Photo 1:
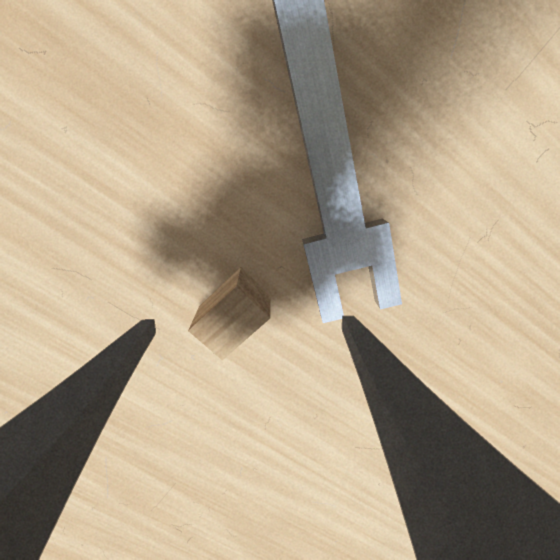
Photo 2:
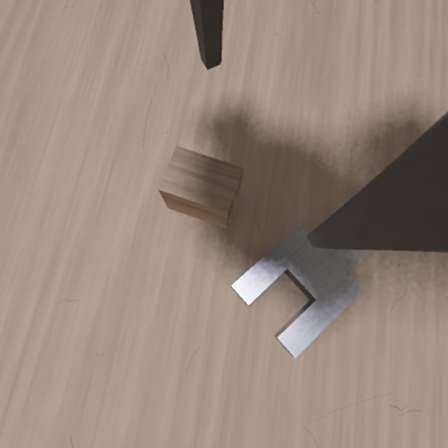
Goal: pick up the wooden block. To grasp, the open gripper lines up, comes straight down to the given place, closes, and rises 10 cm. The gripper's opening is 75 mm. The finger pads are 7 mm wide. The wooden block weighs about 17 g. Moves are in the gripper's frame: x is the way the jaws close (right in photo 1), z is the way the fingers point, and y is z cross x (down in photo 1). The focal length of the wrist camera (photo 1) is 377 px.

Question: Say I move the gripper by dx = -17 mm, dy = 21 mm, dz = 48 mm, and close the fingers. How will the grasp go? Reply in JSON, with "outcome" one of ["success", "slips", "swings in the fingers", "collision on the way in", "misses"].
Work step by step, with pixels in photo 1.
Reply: Open fingertips: (154, 320) and (293, 317)
Their height above the table: 24 mm
Way in: clear.
The fingers overlap it by 8 mm from their tips.
Width at the pads: 39 mm
Once gripped, the pads press on it about 5° from head-on.
Weight: about 17 g
Center of mass: (231, 311), 0 mm horizontally from the middle of where it's gripped
The pads can hold that.
Answer: {"outcome": "success"}
